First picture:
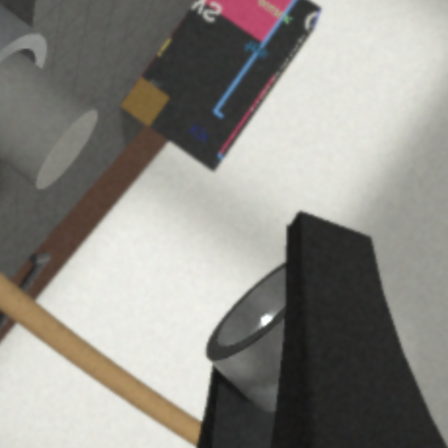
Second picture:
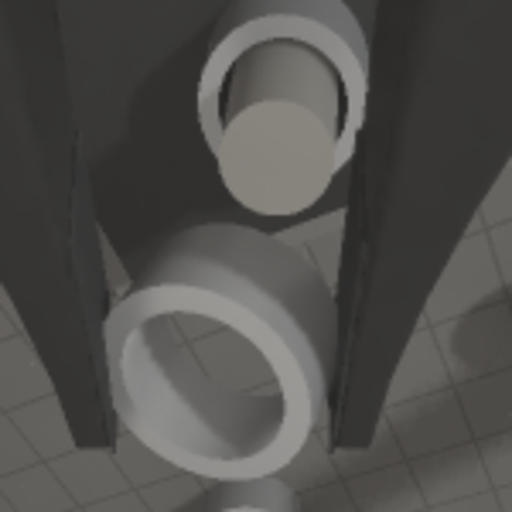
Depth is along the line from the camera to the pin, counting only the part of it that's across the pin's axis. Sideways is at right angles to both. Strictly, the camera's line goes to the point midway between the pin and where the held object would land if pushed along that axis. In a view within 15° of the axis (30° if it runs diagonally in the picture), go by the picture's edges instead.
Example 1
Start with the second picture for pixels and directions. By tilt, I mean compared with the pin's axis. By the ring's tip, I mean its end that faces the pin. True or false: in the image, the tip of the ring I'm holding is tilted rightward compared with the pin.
True
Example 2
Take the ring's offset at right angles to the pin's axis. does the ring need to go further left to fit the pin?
no
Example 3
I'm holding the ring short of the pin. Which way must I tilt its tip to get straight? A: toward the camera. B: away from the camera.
B
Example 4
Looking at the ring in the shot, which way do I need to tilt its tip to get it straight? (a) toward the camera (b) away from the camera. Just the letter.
b
